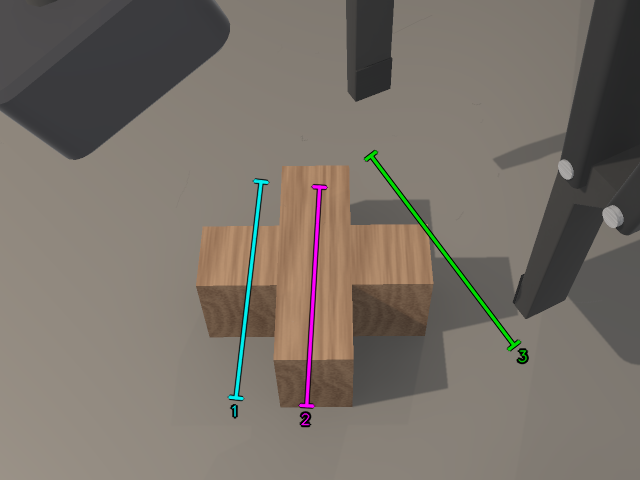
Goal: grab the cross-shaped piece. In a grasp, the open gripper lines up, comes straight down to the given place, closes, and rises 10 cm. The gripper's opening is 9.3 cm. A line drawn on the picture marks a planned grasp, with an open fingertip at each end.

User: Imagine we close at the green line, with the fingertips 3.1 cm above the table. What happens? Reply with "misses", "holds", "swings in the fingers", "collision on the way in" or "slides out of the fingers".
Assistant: slides out of the fingers
